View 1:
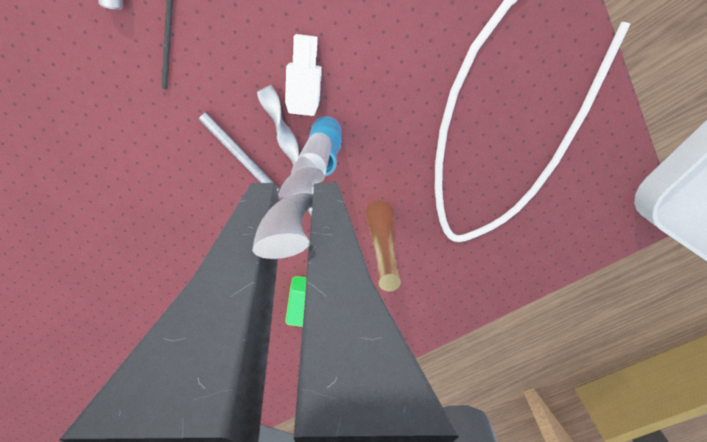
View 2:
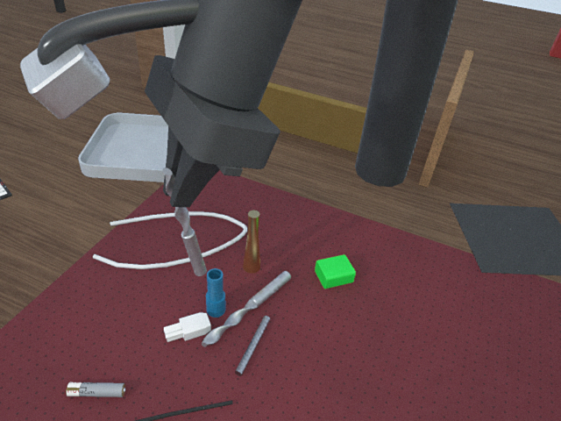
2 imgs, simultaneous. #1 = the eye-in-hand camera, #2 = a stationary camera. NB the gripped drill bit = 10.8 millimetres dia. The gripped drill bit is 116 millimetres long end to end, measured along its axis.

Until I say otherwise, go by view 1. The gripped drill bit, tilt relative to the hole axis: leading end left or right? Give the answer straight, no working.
right

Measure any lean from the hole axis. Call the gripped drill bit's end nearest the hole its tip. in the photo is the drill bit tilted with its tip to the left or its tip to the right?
right

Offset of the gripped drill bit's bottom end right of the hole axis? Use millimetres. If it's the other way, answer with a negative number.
-2.5

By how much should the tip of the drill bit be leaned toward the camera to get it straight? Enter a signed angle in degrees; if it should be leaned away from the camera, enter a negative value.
10°

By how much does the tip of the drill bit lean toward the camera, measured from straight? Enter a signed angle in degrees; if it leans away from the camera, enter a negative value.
-10°

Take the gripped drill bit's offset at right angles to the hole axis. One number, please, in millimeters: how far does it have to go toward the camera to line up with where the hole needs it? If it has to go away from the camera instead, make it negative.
-12.9 mm

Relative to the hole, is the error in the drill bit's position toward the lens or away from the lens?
Toward the lens
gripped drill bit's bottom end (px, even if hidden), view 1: [319, 144]
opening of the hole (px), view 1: [321, 162]
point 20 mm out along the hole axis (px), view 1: [319, 179]
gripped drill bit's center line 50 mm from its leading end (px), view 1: [310, 168]
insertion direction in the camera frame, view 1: [-0.02, -0.50, 0.87]
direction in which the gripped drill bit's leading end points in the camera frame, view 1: [-0.02, -0.35, 0.94]
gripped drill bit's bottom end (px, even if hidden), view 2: [200, 271]
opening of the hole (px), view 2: [214, 274]
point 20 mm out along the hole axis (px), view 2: [214, 259]
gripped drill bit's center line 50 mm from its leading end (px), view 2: [188, 234]
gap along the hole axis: 10.1 mm
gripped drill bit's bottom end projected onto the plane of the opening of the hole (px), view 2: [201, 279]
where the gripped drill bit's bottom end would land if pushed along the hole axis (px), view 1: [320, 137]

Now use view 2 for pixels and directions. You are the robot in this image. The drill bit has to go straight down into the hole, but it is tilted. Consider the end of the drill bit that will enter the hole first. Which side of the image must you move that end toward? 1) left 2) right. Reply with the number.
1

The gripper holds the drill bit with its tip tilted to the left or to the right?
The tip is tilted to the right.
